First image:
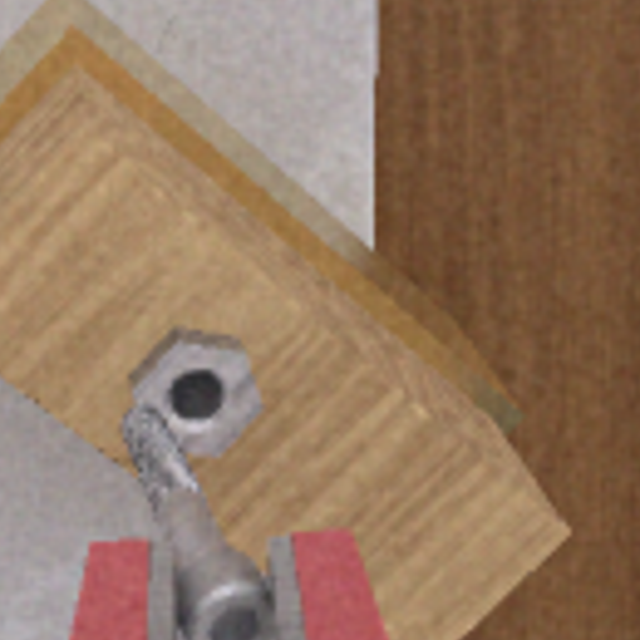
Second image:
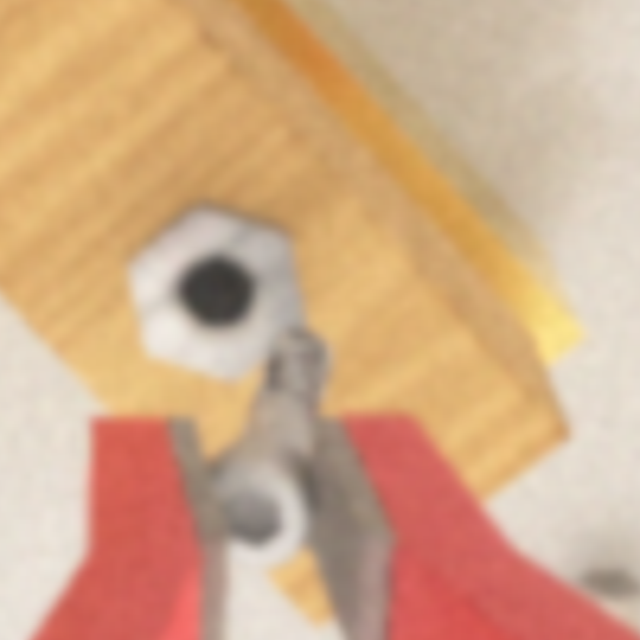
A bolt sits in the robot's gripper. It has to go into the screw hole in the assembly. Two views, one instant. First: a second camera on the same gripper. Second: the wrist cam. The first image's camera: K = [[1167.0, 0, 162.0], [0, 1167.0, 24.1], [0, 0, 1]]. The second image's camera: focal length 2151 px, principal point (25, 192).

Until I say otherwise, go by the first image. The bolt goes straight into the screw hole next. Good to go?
No. Tilt the bolt's rear end 8° left, pivoting on its tip. Move the bolt 7.4 mm right and 3.9 mm away from the camera. Then push it straight in.
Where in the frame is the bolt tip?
(142, 422)
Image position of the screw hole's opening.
(198, 400)
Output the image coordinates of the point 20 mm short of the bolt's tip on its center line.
(187, 524)
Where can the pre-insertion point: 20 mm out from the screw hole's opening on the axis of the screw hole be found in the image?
(224, 497)
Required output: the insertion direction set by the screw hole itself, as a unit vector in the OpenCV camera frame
[-0.12, -0.24, 0.96]
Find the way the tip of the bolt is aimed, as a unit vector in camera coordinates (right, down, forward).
[-0.26, -0.23, 0.94]
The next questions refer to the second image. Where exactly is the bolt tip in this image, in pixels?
(301, 355)
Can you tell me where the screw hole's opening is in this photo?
(217, 296)
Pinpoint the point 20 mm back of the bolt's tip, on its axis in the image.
(276, 438)
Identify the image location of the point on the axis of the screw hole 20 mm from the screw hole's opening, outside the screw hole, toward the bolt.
(216, 372)
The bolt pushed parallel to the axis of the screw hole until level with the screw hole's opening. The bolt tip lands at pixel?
(299, 327)
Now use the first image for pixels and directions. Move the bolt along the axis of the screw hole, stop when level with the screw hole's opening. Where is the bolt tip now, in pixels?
(136, 389)
